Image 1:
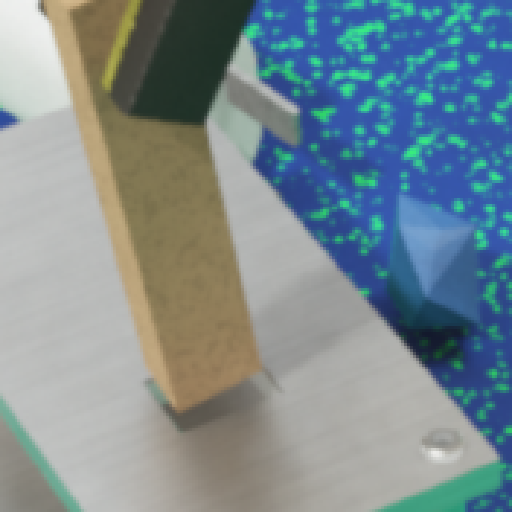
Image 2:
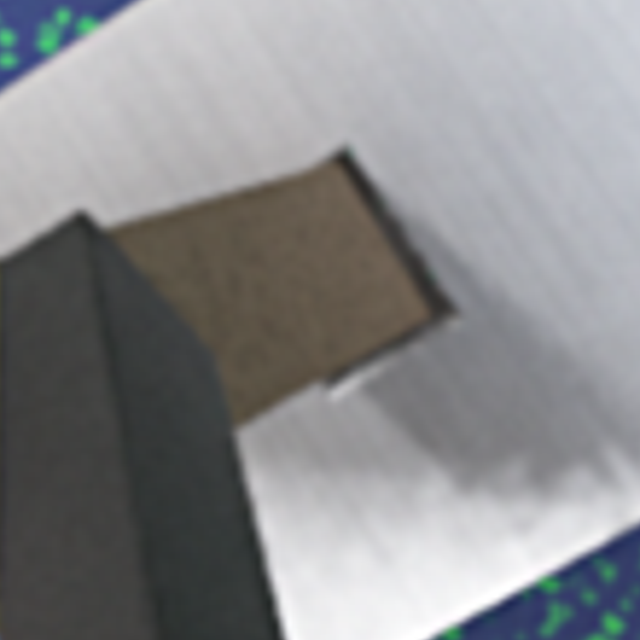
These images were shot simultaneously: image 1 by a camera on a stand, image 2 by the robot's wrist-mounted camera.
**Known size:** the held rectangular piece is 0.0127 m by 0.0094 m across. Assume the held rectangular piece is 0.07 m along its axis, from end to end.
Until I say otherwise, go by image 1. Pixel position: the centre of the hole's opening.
(212, 386)
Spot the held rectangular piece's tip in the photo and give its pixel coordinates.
(204, 368)
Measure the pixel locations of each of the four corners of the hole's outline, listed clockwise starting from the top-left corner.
(145, 382), (242, 343), (280, 391), (182, 430)
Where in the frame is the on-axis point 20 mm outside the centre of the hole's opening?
(196, 265)
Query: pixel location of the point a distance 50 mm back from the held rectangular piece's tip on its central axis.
(133, 93)
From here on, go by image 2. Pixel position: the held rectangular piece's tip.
(330, 269)
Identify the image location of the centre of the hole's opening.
(338, 271)
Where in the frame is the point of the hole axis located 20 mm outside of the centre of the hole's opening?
(296, 330)
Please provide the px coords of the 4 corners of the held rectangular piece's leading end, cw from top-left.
(234, 224), (336, 160), (431, 315), (324, 377)
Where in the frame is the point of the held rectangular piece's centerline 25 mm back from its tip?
(203, 325)
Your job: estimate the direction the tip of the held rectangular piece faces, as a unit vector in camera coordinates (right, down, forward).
[0.46, 0.02, 0.89]
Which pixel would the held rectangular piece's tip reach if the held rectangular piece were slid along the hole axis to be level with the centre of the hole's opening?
(336, 260)
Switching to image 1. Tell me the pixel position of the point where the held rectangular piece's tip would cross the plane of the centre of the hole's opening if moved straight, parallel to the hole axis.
(206, 387)
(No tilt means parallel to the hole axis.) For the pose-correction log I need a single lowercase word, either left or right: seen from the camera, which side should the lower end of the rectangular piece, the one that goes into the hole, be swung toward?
left
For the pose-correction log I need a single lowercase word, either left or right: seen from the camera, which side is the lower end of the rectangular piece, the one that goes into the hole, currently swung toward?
right
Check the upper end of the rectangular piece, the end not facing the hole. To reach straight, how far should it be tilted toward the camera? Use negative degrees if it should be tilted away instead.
-10°
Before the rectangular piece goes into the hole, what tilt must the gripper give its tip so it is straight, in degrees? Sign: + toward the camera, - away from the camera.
+10°
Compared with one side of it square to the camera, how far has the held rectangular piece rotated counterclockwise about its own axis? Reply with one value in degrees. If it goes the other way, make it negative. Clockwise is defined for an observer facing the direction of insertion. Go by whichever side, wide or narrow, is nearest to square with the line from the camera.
16
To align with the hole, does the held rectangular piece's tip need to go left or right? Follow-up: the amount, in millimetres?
Right, 0.8 mm
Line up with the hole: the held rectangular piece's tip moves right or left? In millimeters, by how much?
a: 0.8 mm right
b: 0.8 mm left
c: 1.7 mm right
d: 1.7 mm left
a
